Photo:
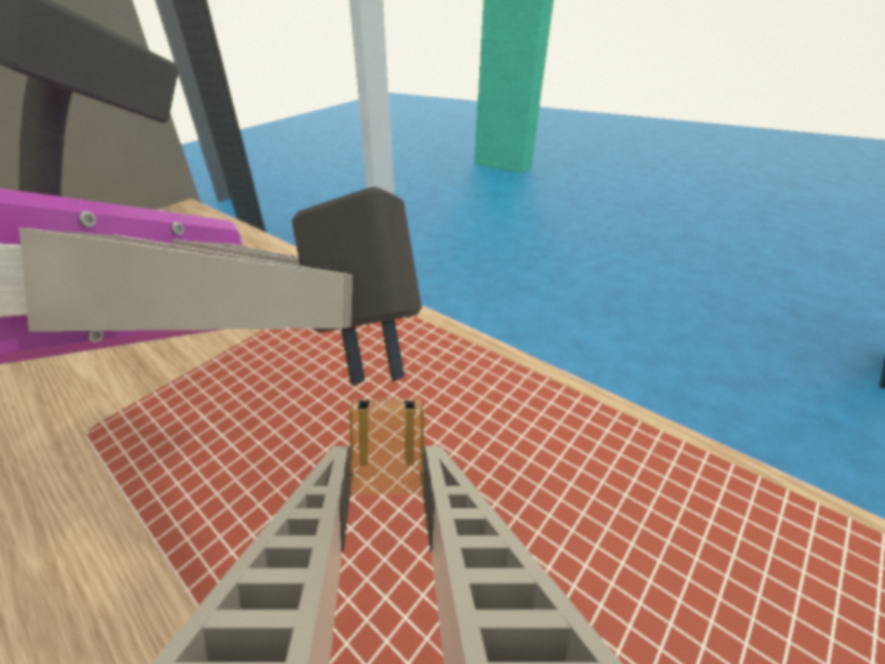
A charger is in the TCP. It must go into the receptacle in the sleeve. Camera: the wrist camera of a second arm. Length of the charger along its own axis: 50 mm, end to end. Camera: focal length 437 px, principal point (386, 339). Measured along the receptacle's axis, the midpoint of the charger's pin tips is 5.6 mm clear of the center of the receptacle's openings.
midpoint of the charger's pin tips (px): (377, 381)
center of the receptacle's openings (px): (386, 404)
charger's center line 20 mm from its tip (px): (365, 311)
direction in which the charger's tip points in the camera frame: [0.17, 0.98, 0.04]
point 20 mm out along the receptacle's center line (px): (386, 332)
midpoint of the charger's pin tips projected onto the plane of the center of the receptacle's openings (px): (377, 401)
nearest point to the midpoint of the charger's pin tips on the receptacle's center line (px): (386, 384)
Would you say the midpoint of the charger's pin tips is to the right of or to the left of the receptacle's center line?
left
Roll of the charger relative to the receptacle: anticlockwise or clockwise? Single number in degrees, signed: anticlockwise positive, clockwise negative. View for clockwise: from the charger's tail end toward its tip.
-25.2
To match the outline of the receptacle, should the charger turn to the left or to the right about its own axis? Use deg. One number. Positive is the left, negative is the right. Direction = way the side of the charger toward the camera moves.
-25.2
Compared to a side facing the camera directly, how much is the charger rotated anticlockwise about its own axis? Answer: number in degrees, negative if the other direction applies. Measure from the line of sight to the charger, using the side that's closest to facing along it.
-28.2
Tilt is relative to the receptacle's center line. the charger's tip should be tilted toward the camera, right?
no
